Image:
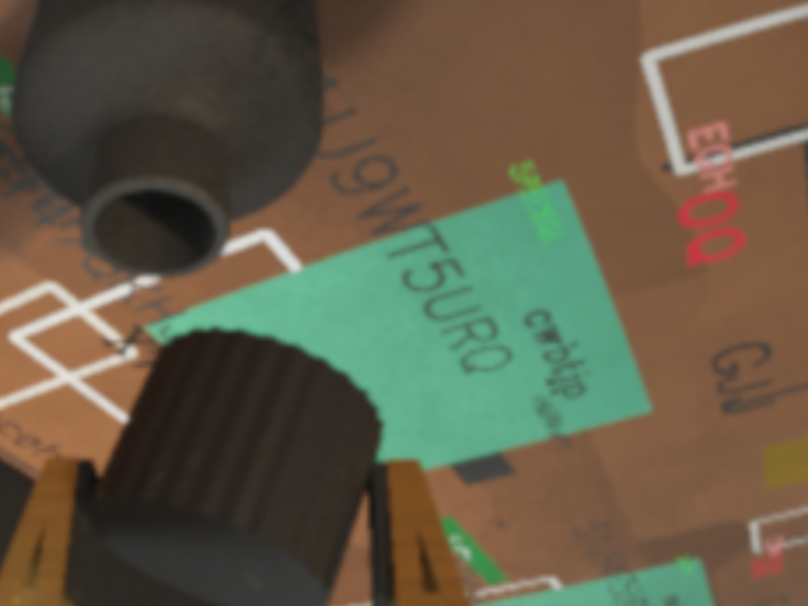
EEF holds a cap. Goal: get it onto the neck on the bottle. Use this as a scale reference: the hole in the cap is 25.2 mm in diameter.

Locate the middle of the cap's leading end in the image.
(267, 401)
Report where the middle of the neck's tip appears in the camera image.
(154, 232)
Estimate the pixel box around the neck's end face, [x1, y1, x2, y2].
[82, 181, 227, 278]
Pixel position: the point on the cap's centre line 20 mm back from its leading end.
(211, 545)
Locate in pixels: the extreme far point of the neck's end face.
(155, 278)
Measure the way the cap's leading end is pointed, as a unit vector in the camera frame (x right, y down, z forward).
[0.33, -0.85, 0.41]
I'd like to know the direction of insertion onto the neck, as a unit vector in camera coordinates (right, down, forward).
[0.02, -0.88, 0.47]
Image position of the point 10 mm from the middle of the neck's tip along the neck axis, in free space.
(149, 282)
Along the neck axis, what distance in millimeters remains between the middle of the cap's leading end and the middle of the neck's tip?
38 mm
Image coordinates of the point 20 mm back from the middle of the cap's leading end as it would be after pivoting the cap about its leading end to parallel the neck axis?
(267, 552)
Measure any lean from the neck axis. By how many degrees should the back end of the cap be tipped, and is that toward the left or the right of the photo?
18°, toward the right.
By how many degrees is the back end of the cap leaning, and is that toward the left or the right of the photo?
18°, toward the left.
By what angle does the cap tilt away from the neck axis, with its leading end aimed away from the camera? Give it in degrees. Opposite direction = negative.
-4
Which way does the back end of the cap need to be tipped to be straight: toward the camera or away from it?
The back end needs to be tipped toward the camera.
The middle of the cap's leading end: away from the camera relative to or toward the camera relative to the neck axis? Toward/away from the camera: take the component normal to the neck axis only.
toward
